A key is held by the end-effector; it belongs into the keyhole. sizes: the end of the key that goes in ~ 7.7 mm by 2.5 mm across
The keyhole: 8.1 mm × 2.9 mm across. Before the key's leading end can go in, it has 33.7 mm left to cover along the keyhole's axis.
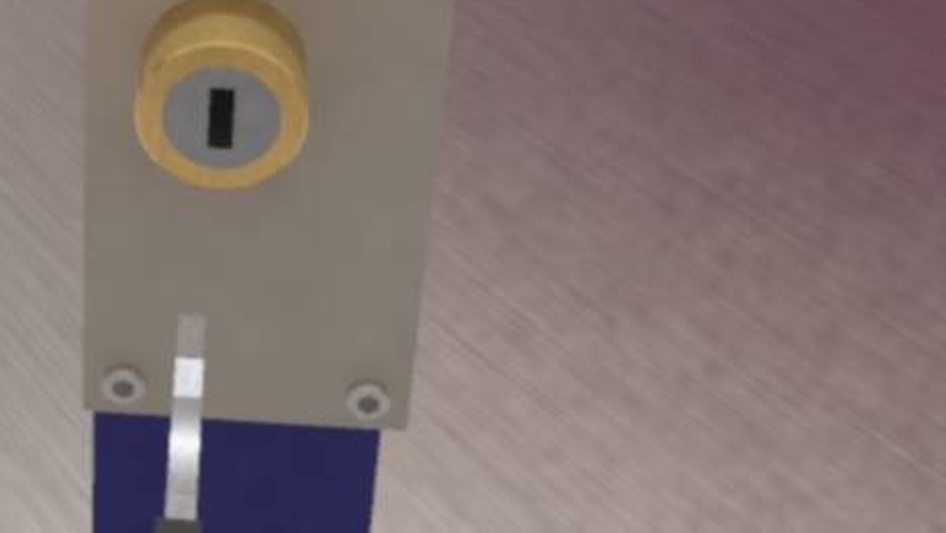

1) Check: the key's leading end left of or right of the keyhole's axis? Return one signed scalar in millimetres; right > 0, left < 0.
-1.9
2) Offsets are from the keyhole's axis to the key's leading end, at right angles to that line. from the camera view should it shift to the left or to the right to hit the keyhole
to the right
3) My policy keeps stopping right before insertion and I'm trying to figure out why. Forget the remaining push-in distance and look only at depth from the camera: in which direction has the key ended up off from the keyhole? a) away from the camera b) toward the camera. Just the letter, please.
a
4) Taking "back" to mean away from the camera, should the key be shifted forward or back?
forward
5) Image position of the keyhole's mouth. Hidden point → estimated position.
(221, 118)
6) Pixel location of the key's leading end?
(192, 324)
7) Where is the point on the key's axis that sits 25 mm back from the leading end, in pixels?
(181, 504)
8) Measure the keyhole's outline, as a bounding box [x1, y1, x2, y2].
[206, 87, 235, 149]
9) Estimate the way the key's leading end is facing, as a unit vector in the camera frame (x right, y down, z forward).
[0.09, -0.46, 0.88]
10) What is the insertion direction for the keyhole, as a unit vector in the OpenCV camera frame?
[0.09, -0.46, 0.88]
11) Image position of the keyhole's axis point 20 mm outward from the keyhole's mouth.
(216, 218)
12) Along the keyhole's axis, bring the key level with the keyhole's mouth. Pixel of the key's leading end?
(202, 142)
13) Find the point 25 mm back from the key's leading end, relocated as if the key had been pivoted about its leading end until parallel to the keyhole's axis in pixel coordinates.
(181, 504)
